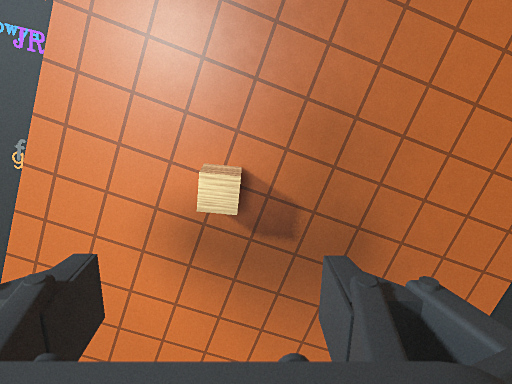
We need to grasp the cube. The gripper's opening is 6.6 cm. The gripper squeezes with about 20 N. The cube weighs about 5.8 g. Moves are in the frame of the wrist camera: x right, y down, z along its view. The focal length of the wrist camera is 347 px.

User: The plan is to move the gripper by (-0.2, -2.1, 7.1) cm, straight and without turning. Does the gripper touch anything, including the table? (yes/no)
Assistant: no

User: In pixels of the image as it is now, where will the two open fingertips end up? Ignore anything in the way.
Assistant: (160, 205) and (291, 207)

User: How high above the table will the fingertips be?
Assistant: 2.7 cm

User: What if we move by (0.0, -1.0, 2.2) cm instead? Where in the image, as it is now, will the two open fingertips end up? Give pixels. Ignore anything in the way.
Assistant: (128, 243) and (309, 245)

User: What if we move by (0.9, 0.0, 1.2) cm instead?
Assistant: (144, 277) and (340, 279)

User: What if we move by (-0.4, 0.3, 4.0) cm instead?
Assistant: (134, 266) and (293, 267)

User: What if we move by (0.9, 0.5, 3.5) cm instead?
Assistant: (161, 276) and (326, 277)

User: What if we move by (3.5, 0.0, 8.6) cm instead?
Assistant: (234, 243) and (354, 244)

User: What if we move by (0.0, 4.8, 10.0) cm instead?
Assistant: (177, 321) and (289, 321)

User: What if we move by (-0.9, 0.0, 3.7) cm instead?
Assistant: (120, 261) and (283, 262)
